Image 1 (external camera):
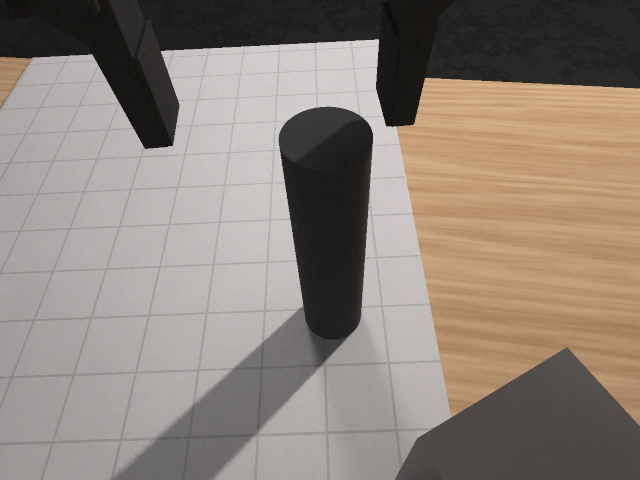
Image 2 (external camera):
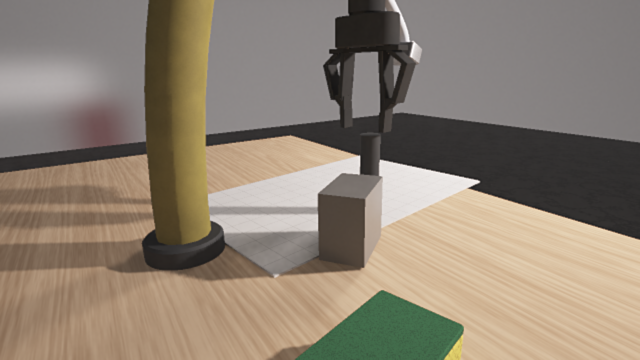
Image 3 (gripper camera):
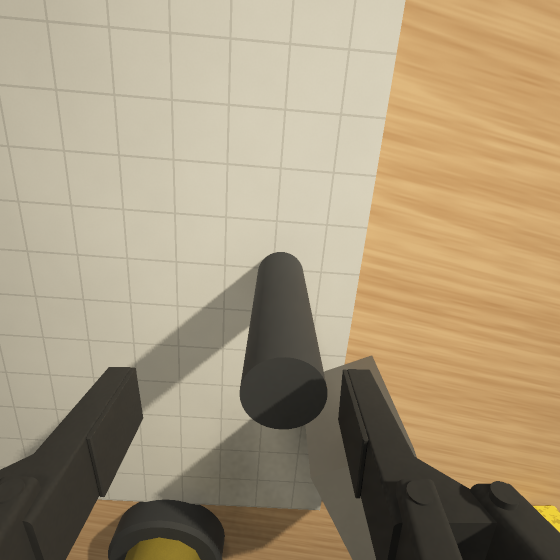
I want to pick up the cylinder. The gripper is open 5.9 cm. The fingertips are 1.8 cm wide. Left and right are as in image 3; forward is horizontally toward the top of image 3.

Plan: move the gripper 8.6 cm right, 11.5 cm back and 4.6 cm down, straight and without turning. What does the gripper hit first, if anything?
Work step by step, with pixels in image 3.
Path of the gripper's tip: (240, 394) to (419, 514)
Height above the table: 11.7 cm to 7.1 cm
After 13.3 cm, a finger hits the block at (346, 517).
Answer: The block

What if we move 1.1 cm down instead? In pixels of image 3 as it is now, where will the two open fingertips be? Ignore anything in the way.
(152, 371) and (334, 373)

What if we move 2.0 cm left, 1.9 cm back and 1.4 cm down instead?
(103, 411) and (272, 412)

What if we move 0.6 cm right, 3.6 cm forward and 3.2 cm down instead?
(175, 247) and (348, 249)
